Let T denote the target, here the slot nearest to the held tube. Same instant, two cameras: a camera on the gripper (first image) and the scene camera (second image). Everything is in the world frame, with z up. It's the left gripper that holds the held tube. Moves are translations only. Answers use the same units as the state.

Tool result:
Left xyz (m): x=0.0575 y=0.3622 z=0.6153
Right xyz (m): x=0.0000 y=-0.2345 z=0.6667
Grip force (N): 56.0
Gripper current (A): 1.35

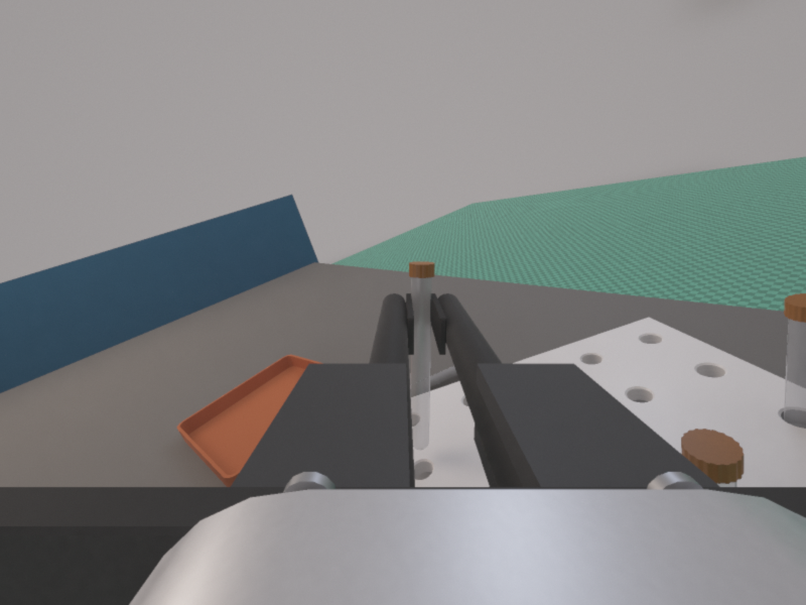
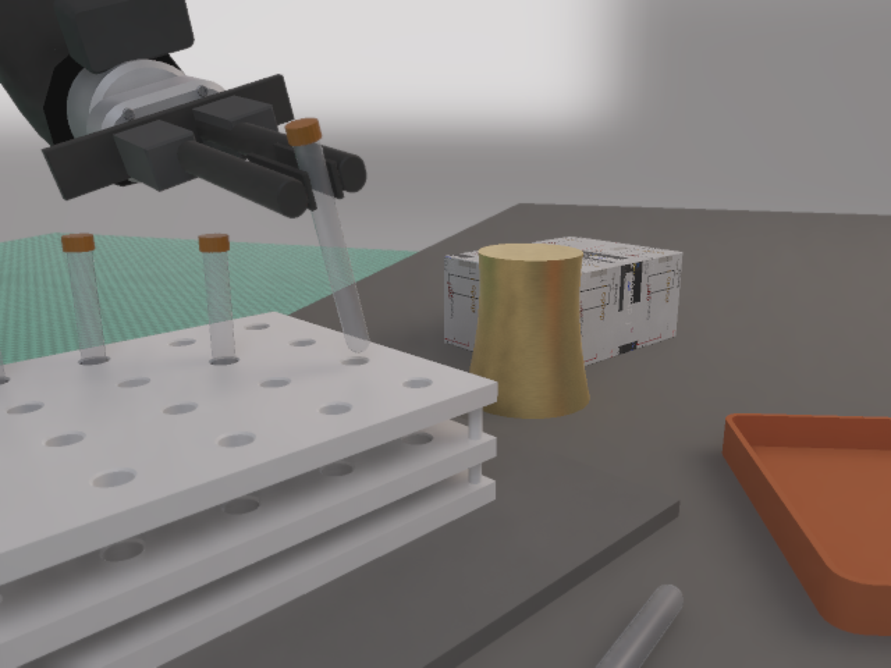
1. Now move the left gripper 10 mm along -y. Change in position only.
x=0.0000 y=-0.0100 z=0.0000
